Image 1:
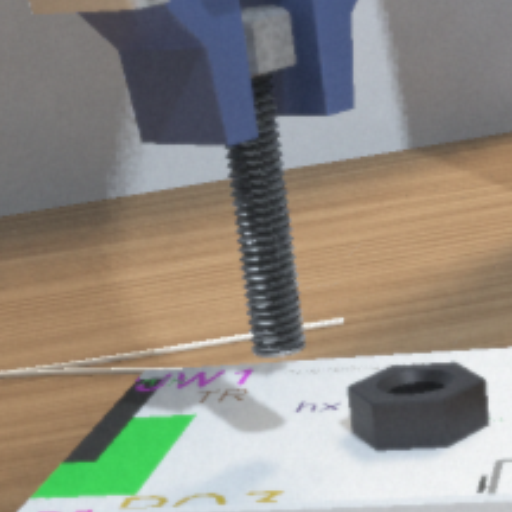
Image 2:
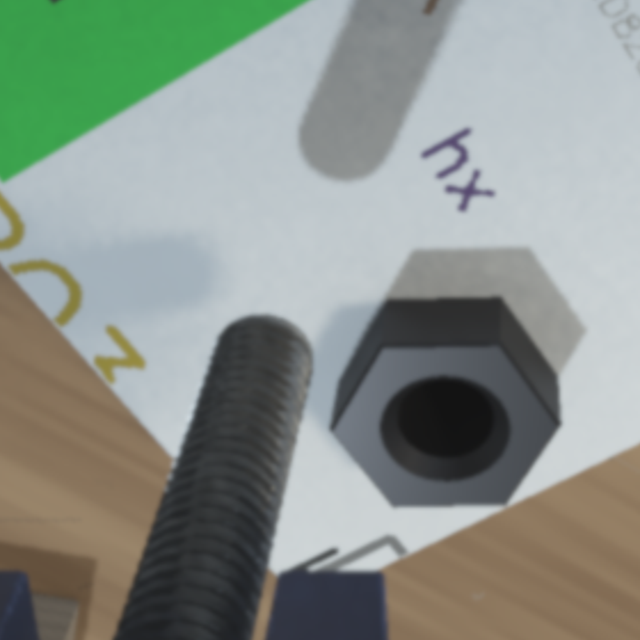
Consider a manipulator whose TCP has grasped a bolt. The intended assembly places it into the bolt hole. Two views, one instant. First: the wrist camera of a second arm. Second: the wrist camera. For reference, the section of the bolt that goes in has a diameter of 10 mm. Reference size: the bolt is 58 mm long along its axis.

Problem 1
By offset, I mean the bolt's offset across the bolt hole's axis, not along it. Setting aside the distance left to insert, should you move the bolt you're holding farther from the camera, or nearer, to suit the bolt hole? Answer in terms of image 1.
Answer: Farther
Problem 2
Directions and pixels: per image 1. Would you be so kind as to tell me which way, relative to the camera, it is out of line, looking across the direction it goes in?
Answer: Toward the camera
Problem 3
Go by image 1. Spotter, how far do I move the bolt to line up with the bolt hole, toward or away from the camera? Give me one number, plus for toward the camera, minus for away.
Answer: -1.1 mm
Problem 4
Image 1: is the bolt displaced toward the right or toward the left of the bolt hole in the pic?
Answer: toward the left
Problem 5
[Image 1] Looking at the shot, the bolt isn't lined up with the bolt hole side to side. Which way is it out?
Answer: Left
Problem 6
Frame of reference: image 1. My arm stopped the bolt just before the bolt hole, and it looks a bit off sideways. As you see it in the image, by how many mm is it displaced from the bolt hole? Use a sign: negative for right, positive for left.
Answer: +23.4 mm
